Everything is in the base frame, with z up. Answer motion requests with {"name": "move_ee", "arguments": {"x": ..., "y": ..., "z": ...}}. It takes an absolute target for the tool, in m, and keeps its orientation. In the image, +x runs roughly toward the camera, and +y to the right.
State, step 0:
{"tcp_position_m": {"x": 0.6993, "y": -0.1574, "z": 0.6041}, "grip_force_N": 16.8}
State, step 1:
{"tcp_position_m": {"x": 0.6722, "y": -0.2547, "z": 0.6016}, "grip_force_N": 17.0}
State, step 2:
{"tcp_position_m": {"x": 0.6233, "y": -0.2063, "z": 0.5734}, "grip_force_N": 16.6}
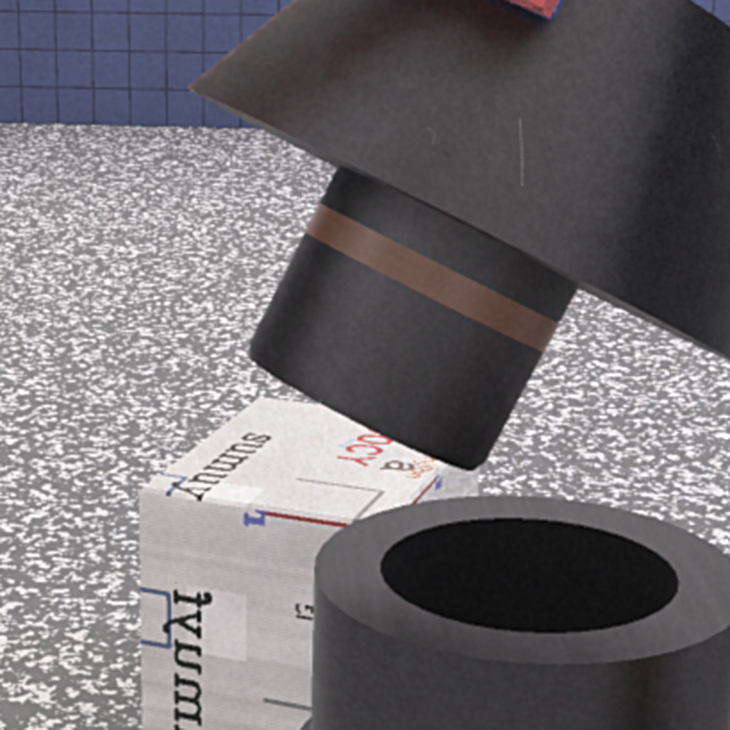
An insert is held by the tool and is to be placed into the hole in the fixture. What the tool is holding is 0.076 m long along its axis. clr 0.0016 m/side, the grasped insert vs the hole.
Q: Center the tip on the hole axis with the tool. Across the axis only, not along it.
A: {"name": "move_ee", "arguments": {"x": 0.6267, "y": -0.1898, "z": 0.5734}}
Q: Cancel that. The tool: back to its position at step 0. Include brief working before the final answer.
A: Now at {"x": 0.6233, "y": -0.2063, "z": 0.5734}
Move by {"x": 0.0760, "y": 0.0489, "z": 0.0307}
x: 0.6233 + 0.0760 = 0.6993
y: -0.2063 + 0.0489 = -0.1574
z: 0.5734 + 0.0307 = 0.6041
So: {"name": "move_ee", "arguments": {"x": 0.6993, "y": -0.1574, "z": 0.6041}}
